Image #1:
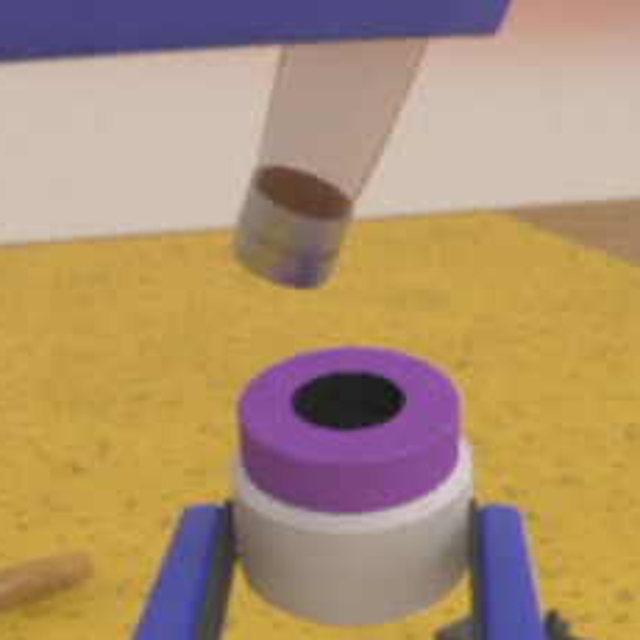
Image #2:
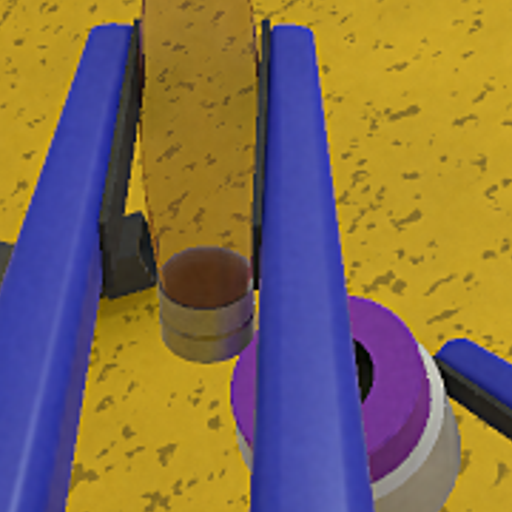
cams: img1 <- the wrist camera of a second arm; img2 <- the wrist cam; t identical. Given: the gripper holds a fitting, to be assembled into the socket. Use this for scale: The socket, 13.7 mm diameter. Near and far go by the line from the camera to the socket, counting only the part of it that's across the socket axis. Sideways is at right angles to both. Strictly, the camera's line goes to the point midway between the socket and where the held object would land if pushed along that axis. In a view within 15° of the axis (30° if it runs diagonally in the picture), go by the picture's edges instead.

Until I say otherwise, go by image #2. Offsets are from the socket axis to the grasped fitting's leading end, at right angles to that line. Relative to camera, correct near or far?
Near
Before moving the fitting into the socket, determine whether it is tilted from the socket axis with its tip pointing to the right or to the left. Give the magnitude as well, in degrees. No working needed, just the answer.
Left, 19°
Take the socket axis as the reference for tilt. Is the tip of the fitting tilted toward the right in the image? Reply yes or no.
no
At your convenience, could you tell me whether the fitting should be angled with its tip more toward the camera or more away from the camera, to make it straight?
Away
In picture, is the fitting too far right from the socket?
No
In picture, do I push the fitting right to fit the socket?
Yes
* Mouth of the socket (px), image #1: [348, 400]
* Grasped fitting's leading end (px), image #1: [279, 262]
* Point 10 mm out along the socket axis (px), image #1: [344, 325]
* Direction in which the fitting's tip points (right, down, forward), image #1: [-0.35, 0.76, 0.54]
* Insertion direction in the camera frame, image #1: [0.00, 0.80, 0.60]
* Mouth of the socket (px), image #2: [324, 377]
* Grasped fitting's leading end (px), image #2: [208, 331]
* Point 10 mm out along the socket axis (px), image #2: [306, 339]
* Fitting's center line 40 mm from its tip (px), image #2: [199, 76]
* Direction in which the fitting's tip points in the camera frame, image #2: [0.00, 0.85, 0.53]
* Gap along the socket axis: 13.3 mm
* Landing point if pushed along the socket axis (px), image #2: [235, 382]
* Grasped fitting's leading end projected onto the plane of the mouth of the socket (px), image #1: [286, 360]
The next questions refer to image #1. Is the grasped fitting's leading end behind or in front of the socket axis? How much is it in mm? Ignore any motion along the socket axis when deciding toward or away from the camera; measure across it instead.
Behind, 10.2 mm
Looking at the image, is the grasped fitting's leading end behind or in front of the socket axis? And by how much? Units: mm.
Behind, 10.2 mm
